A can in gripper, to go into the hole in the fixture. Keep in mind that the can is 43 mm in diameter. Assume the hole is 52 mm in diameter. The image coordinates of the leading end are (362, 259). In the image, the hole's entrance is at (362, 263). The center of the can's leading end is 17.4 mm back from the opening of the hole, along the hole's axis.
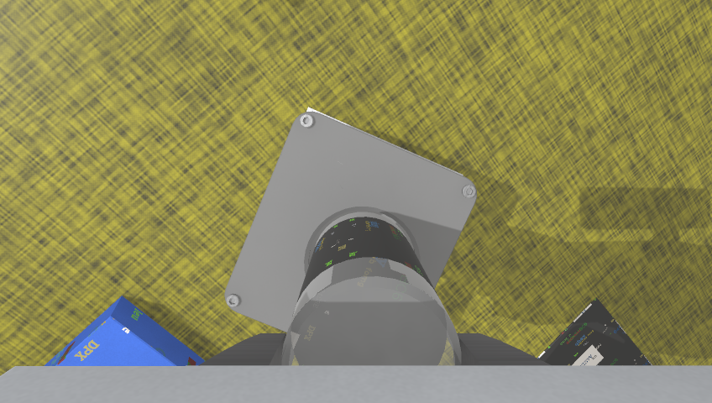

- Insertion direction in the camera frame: [-0.01, -0.14, 0.99]
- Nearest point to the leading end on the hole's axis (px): (363, 274)

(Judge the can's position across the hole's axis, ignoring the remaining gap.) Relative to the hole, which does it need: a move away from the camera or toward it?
away
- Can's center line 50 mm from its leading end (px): (366, 301)
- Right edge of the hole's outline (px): (416, 259)

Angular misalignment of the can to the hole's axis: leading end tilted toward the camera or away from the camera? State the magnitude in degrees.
0°
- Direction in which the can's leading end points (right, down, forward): [-0.01, -0.15, 0.99]
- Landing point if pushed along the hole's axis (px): (361, 249)
